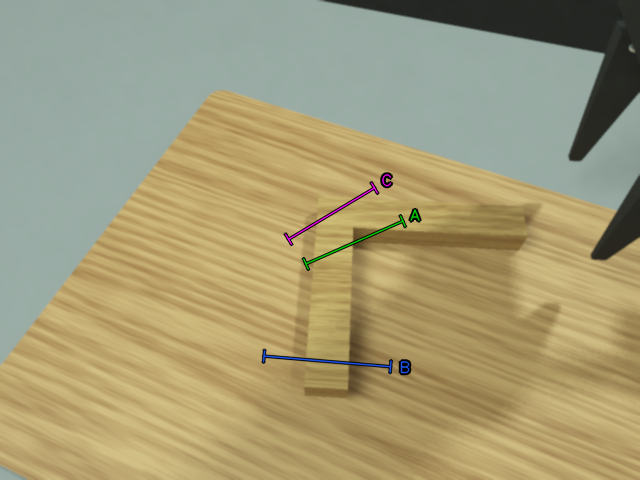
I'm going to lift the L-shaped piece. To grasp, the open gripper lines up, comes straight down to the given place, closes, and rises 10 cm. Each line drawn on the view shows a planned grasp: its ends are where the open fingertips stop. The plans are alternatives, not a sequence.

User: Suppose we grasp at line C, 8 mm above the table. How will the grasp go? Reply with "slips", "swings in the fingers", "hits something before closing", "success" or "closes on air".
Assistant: slips

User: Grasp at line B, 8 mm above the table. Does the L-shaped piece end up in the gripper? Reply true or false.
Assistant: true
